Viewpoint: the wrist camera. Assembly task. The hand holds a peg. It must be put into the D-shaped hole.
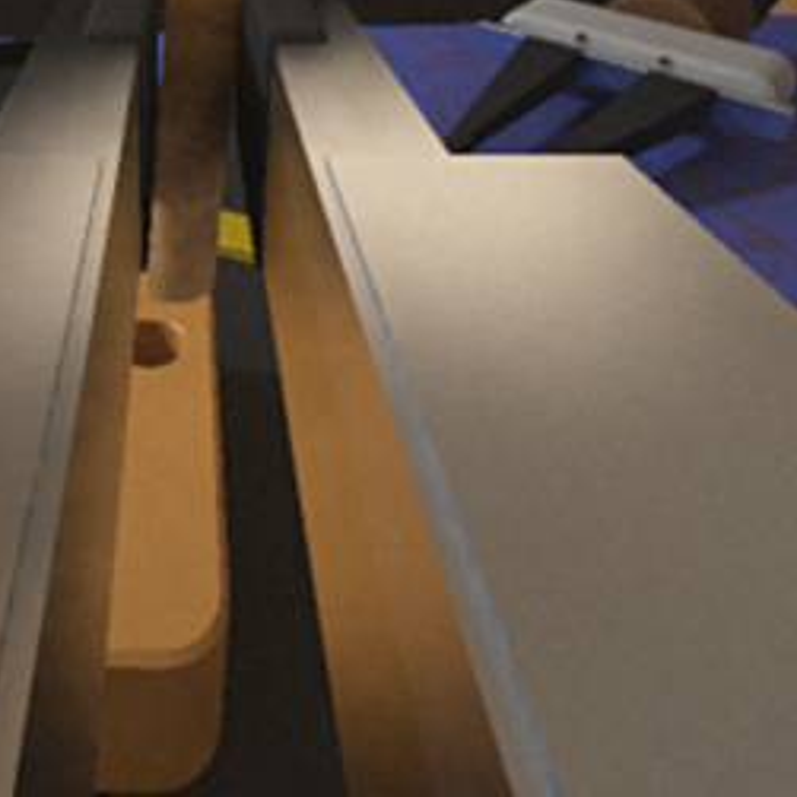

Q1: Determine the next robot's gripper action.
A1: Tilt the peg's tail end 2.3° left, pivoting on its tip. Shift the peg 4 mm left and 36 mm farther from the camera. Then guide it straight in.

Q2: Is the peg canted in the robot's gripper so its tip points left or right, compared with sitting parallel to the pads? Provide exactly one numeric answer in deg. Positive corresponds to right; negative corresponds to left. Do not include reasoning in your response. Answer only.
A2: -3.9

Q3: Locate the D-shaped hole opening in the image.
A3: (149, 341)

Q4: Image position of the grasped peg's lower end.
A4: (171, 275)

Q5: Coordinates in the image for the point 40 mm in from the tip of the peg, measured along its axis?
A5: (192, 19)

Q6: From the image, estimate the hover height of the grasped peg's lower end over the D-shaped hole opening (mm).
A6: 42 mm

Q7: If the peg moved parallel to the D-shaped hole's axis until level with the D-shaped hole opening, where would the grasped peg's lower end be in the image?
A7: (164, 491)
